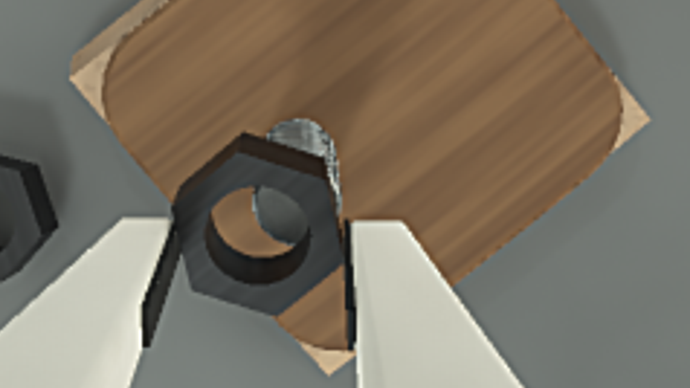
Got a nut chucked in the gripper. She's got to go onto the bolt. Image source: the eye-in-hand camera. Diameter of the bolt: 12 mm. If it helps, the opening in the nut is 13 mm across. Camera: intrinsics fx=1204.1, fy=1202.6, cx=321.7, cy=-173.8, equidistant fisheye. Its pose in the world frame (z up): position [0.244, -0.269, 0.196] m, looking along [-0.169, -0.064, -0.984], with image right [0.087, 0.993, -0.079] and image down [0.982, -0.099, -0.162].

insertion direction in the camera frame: [-0.02, 0.04, 1.00]
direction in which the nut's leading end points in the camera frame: [0.00, 0.00, 1.00]
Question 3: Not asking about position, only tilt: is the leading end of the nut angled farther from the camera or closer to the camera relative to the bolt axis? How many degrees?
3° closer
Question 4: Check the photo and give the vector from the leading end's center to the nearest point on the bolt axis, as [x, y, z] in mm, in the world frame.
[0.1, 4.6, -0.4]
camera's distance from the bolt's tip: 16.0 cm
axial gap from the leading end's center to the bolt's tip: 1.8 mm
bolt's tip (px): [297, 205]
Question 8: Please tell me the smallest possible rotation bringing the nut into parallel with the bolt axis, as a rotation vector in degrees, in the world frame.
[-1, -2, 0]
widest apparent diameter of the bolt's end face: 88 px
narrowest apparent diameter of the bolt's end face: 82 px
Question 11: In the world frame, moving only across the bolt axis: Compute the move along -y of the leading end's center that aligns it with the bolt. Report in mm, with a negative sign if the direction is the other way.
-4.6
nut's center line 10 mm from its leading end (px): [257, 236]
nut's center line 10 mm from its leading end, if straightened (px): [259, 232]
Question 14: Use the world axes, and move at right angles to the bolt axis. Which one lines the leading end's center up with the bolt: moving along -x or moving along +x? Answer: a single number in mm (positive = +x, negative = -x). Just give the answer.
0.1
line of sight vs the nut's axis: 19°
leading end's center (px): [261, 210]
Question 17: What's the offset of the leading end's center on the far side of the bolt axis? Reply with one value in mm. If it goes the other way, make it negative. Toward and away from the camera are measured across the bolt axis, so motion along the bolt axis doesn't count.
0.5
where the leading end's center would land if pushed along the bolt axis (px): [262, 207]
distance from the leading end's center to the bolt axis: 4.6 mm
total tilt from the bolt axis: 3°
